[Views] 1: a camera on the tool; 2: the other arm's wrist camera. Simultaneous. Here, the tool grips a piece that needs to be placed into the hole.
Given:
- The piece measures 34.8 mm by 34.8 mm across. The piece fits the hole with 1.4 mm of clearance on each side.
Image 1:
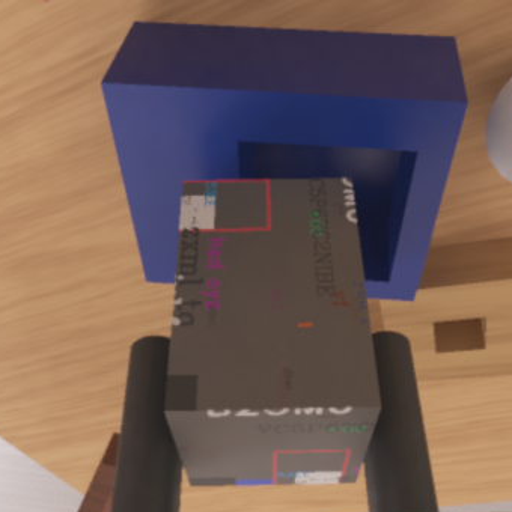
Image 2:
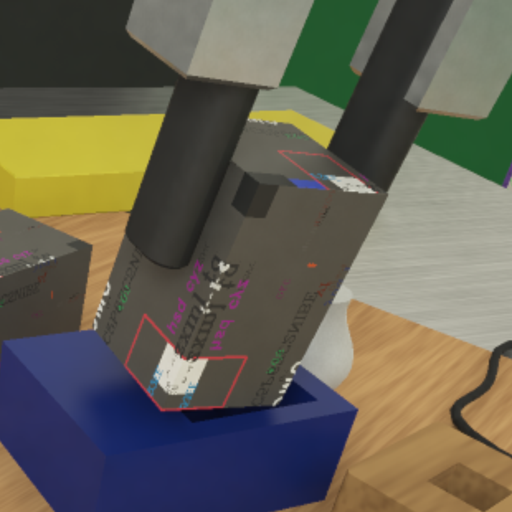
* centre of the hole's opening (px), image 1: [321, 218]
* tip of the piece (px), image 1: [267, 237]
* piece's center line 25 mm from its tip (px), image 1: [270, 326]
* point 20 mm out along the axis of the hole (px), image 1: [316, 278]
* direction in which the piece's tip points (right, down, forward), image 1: [-0.02, -0.85, 0.52]
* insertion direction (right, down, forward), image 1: [0.10, -0.79, 0.61]
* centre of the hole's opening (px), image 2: [213, 373]
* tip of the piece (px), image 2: [183, 365]
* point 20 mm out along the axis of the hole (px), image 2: [232, 300]
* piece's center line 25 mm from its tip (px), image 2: [223, 273]
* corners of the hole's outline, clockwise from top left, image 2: [113, 348], [231, 331], [318, 400], [192, 422]
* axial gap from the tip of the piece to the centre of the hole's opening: 5 mm
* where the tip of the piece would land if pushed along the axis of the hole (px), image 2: [179, 384]
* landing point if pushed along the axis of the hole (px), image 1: [270, 223]
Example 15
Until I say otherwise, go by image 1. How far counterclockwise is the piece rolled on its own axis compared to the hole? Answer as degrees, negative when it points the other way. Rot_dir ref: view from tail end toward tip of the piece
0
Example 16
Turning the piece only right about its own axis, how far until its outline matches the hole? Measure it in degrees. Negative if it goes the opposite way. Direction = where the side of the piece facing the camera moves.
0
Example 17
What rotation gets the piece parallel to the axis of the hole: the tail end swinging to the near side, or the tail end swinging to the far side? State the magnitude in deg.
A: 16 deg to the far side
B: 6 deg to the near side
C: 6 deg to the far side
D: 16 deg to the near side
B
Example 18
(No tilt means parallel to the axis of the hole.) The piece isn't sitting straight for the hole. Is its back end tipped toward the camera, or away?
Away
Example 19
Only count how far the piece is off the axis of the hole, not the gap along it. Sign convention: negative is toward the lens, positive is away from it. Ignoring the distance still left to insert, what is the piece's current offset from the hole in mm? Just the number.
3
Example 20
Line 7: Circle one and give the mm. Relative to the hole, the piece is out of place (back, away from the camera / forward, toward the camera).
Back, away from the camera, 3 mm
